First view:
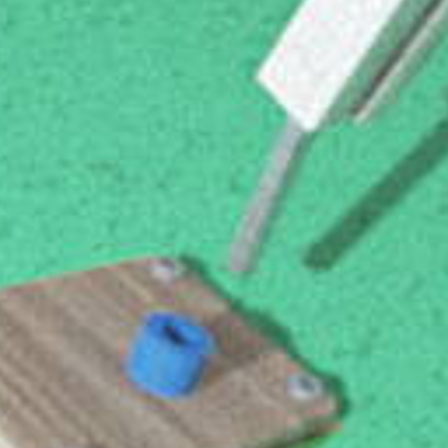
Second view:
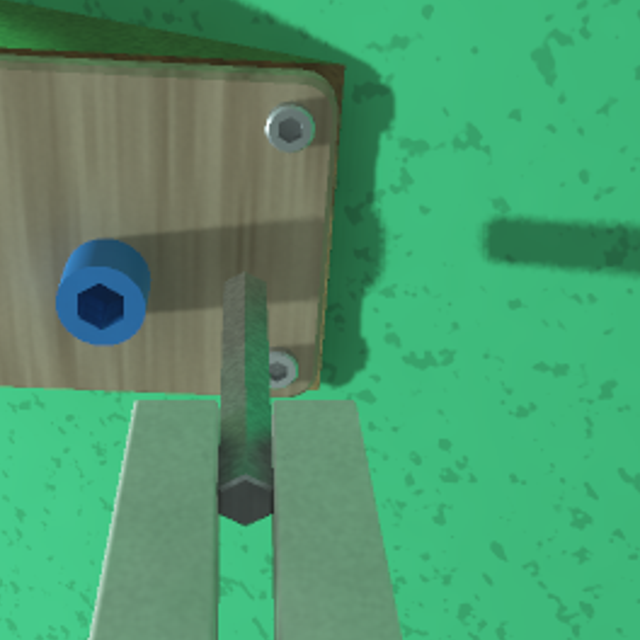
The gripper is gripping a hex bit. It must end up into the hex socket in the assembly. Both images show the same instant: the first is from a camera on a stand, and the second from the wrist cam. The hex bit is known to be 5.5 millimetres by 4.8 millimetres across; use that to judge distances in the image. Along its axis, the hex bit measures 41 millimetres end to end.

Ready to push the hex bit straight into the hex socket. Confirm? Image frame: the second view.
No. Tilt the hex bit's tail end 2° away from the viewer, pivoting on its leading end. Turn it 2° clockwise, as seen from its tail end. Shift the hex bit 16.3 mm to the left and 7.5 mm away from the viewer. Then slide it straight in.

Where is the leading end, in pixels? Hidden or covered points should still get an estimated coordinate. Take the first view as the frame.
[240, 268]

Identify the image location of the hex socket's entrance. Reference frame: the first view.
[179, 334]

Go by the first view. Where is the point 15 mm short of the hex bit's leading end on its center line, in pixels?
[276, 187]

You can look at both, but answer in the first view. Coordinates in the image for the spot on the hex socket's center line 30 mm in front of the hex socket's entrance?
[256, 164]

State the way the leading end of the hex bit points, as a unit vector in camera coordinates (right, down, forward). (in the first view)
[-0.35, 0.87, 0.36]

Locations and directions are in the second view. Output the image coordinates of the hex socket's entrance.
[100, 306]

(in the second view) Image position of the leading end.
[245, 292]

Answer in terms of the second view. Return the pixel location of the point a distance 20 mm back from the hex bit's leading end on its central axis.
[245, 378]

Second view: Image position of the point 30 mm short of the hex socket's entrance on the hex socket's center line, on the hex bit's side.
[64, 450]

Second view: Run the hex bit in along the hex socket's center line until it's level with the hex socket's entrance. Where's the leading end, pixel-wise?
[245, 273]

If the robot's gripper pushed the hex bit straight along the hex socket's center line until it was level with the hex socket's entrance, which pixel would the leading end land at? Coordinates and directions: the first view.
[229, 294]

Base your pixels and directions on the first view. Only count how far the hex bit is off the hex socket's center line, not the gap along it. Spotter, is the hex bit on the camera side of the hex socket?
No
